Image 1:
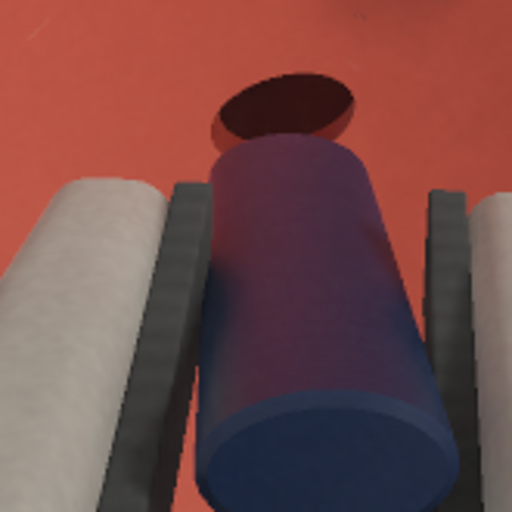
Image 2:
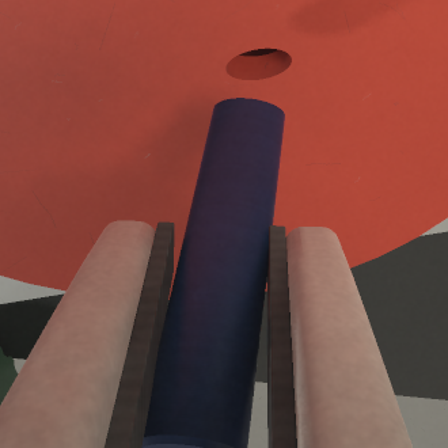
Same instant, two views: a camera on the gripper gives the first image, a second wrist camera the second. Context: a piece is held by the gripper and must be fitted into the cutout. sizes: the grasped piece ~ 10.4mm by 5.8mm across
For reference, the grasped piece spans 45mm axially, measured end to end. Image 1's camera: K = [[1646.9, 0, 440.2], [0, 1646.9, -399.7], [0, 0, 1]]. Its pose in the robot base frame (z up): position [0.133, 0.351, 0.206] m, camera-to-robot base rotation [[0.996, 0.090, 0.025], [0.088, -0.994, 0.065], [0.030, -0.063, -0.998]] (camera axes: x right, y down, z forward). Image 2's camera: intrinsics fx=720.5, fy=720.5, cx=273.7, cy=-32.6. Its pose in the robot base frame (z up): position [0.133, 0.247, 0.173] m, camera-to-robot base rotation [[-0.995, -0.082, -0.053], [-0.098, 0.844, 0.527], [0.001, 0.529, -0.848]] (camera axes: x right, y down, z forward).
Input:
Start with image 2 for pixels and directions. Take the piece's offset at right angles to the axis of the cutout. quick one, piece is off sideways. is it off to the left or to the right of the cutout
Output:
to the left
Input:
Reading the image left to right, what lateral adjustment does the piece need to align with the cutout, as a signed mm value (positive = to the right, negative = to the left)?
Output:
+1.1 mm
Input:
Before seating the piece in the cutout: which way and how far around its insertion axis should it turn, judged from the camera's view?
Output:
counterclockwise 17°
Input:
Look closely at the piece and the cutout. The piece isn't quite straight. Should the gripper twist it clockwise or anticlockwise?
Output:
anticlockwise
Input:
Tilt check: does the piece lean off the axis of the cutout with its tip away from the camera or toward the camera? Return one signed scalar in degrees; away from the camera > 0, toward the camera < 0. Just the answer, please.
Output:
-2
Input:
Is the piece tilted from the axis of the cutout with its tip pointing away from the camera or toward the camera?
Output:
Toward
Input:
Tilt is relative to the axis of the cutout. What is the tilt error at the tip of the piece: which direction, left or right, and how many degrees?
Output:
Right, 5°
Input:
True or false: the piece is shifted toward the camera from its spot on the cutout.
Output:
True
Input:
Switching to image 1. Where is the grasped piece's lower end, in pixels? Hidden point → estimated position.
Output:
x=288, y=177
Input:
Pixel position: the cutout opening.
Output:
x=282, y=118
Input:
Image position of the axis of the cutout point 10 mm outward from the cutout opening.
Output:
x=273, y=156
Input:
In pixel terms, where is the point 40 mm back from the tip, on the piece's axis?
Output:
x=322, y=423
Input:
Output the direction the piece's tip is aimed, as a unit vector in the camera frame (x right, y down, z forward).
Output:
[-0.13, 0.09, 0.99]
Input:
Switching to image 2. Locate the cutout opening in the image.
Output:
x=258, y=64
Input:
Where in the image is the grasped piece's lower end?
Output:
x=249, y=110
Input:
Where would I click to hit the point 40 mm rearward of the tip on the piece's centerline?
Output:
x=199, y=403
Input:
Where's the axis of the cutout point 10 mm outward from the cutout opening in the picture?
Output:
x=257, y=108
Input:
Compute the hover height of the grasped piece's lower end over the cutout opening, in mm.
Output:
11.4 mm
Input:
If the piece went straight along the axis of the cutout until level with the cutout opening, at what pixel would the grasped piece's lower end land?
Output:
x=251, y=59
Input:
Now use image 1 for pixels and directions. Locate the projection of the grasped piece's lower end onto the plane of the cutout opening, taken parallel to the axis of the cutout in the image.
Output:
x=298, y=132
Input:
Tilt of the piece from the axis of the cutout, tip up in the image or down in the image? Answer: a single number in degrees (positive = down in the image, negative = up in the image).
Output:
2
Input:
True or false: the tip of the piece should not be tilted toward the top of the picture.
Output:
False
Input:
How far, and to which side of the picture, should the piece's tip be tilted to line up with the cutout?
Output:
5° to the right
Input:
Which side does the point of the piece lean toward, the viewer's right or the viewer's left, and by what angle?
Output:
The viewer's left, 5°
